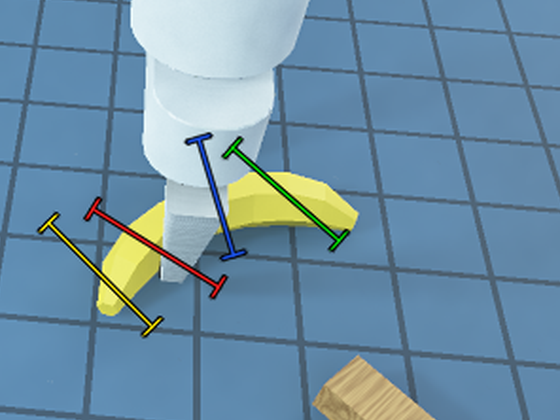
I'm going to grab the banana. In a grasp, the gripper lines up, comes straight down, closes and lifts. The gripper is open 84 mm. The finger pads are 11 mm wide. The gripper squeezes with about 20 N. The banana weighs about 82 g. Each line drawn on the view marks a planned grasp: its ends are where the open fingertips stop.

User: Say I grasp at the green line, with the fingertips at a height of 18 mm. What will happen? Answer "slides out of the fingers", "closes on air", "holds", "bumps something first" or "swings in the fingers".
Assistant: slides out of the fingers
